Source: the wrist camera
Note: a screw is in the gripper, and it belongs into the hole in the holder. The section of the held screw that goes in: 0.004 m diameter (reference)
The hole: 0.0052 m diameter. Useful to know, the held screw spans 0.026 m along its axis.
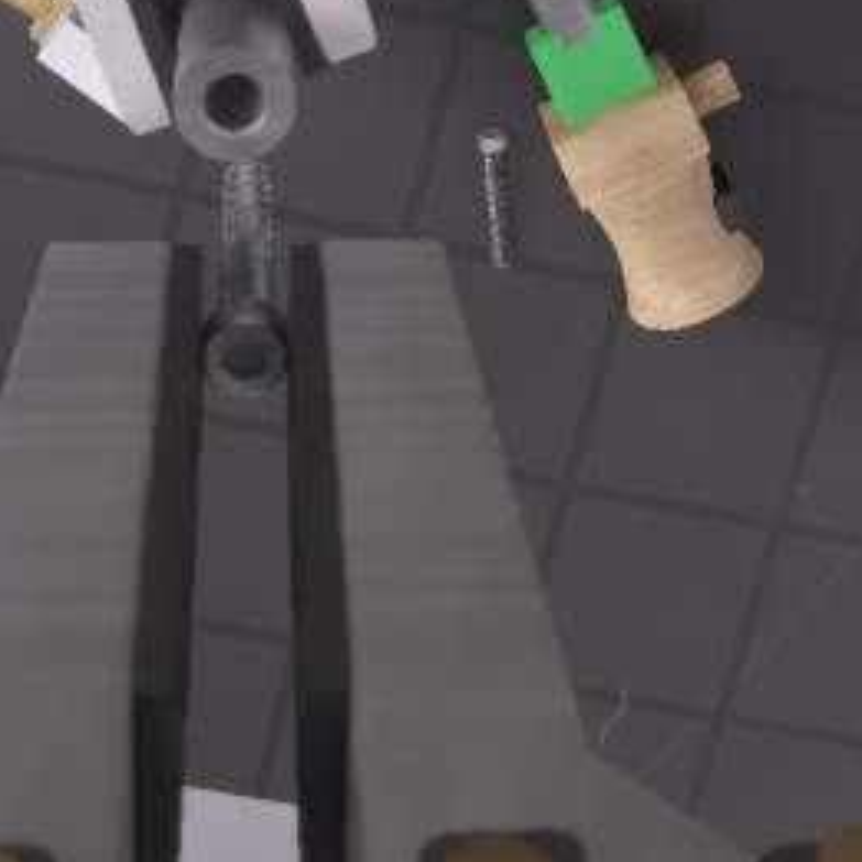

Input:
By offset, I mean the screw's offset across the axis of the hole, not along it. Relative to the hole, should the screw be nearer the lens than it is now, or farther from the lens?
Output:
Nearer
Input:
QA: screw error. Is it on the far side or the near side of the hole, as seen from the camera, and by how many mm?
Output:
Far side, 5.7 mm
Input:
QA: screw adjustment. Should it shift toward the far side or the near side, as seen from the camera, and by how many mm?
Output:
Near side, 5.7 mm
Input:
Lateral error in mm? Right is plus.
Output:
1.2 mm
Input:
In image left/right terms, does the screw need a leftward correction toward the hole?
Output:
Yes
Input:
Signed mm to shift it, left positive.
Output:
1.2 mm
